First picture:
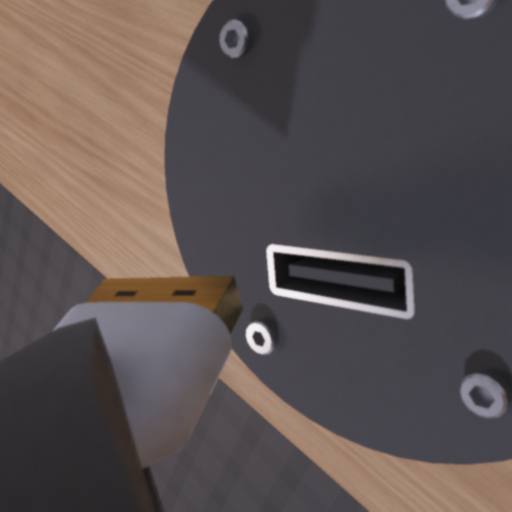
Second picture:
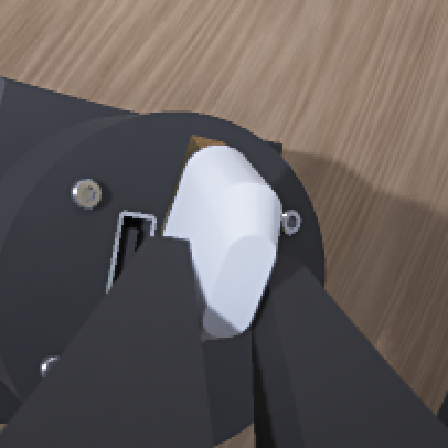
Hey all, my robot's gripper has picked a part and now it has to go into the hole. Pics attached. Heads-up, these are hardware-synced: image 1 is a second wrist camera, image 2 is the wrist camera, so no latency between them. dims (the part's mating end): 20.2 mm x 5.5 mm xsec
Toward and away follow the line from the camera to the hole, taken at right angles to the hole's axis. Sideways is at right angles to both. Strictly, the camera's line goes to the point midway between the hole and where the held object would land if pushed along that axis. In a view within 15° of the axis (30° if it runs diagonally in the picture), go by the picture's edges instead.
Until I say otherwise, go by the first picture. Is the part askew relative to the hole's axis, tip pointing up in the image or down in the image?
Up
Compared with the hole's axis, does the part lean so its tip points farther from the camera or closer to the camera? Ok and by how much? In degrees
Farther, 15°
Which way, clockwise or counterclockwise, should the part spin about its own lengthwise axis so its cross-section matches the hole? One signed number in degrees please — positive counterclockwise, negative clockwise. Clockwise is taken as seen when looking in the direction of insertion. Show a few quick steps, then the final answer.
Across its tip, its midline runs from (110, 293) to (239, 291)
Matched to the hole, that would run from (110, 293) to (239, 291)
So it's rolled about 0°
Final answer: 0
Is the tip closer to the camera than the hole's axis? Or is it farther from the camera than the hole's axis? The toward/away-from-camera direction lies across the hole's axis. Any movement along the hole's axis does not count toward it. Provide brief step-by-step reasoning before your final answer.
The first picture: tip at (171, 292), hole at (334, 278)
The second picture: tip at (189, 194), hole at (129, 271)
Let g be the gap along the axis, d the offset away from the first picture's camera, and s the offset downward in the first picture
s ≈ -6.3 mm
In the first picture it looks 20.8 mm out along the axis: 0.62 g + 0.78 d + 0.04 s = 20.8
In the second picture it looks 4.9 mm out along the axis: 0.48 g - 0.51 d - 0.71 s = 4.9
Solving: g = 16.0 mm, d = 14.2 mm
Final answer: Farther
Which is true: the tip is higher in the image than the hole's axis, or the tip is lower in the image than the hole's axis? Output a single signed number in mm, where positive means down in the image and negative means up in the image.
-6.3
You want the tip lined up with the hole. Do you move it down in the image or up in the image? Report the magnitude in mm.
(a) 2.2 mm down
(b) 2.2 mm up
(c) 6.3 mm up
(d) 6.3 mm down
d
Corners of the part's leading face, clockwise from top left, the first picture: (105, 277), (234, 274), (243, 308), (116, 308)
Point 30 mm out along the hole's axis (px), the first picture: (174, 345)
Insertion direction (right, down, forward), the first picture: [0.80, -0.20, 0.57]
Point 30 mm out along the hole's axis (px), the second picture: (226, 301)
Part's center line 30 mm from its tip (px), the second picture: (236, 283)
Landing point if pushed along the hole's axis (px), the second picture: (142, 190)
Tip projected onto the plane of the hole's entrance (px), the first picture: (246, 265)
